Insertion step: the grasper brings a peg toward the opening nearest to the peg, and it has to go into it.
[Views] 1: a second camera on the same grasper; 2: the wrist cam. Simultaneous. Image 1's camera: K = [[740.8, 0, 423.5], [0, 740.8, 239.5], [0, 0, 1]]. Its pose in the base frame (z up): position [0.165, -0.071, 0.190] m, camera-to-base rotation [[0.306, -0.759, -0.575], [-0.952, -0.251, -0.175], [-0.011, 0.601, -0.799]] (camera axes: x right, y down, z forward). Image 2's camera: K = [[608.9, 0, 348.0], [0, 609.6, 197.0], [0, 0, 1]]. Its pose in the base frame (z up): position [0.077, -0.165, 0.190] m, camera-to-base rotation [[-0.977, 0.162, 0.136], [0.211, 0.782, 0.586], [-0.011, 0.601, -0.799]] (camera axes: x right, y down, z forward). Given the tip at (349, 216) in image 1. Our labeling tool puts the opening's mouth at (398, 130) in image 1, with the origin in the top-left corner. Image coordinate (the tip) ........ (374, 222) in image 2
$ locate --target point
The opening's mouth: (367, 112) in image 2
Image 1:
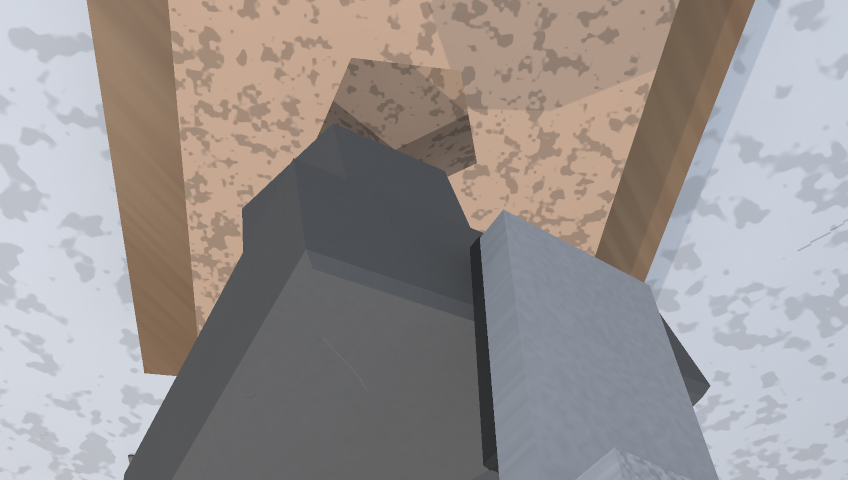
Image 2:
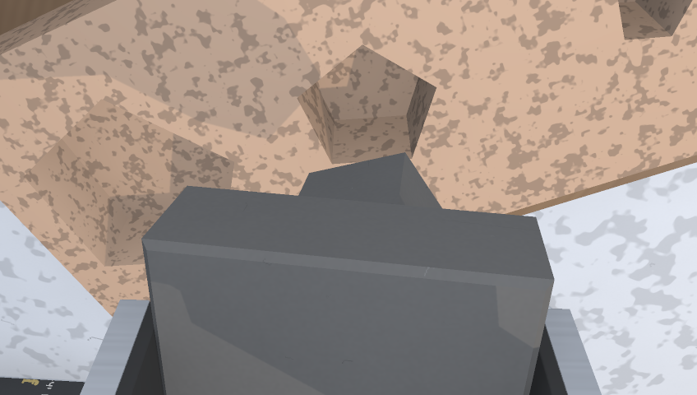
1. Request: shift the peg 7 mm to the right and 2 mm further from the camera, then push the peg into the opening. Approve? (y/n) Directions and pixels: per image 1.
No. Tilt the peg's rear end 12° to the left and 3° further from the camera, pivoting on its tip. Twist it 24° anticlockwise, as seen from its rear end. Then make that move, and guide it straight in.
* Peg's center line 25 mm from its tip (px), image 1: (371, 311)
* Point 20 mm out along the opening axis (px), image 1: (394, 181)
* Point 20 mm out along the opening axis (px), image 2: (369, 154)
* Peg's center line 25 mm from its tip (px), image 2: (361, 287)
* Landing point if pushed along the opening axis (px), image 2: (371, 137)
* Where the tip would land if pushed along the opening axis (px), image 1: (365, 118)
